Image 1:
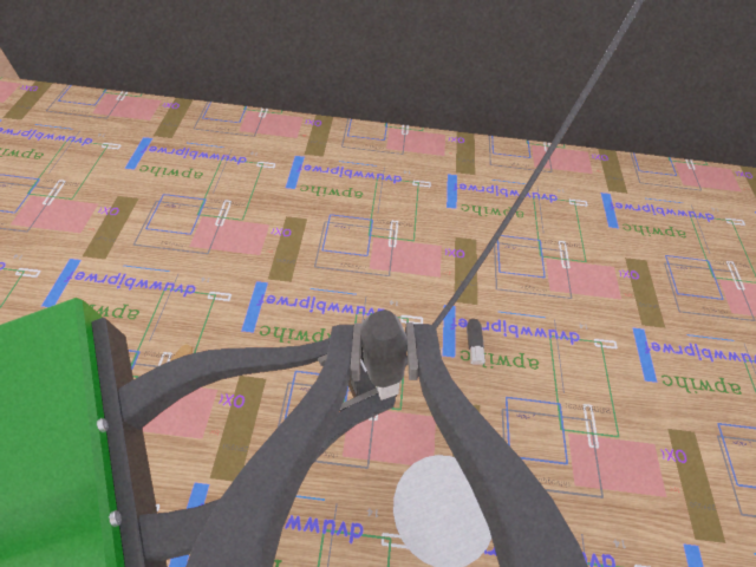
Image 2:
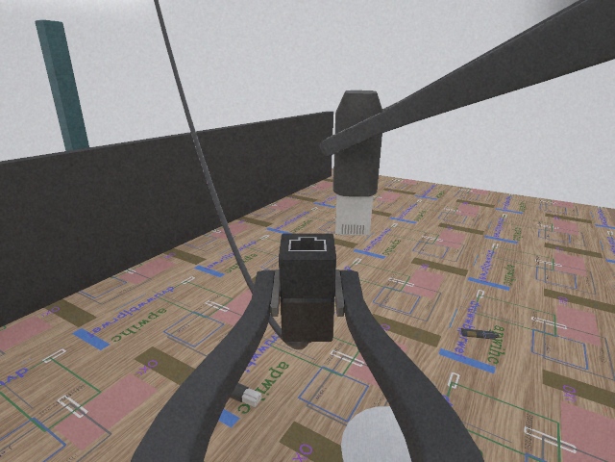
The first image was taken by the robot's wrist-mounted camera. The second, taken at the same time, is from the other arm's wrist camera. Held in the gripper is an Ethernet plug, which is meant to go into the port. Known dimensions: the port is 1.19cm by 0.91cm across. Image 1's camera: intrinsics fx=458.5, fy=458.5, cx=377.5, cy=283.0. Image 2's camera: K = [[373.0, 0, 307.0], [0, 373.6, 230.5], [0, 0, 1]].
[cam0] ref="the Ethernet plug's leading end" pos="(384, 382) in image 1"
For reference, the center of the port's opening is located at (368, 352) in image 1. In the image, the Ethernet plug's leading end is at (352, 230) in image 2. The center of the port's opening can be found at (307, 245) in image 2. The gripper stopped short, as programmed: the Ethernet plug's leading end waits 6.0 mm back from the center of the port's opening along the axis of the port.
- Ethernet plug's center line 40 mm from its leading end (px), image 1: (383, 333)
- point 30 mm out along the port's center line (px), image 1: (365, 316)
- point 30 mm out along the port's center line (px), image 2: (307, 163)
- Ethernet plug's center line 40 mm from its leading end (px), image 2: (359, 111)
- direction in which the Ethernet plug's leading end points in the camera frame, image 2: [0.00, 0.89, 0.46]
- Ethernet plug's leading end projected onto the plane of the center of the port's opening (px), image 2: (351, 246)
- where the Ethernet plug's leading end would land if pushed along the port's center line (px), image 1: (384, 388)
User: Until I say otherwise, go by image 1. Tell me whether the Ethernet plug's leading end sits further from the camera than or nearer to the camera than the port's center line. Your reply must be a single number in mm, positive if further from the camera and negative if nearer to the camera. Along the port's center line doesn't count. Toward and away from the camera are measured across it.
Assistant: -14.6
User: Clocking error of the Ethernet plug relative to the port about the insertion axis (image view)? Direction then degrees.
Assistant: CW 5 deg
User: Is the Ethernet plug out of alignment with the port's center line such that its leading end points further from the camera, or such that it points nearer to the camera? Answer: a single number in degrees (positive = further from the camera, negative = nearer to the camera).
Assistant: 0
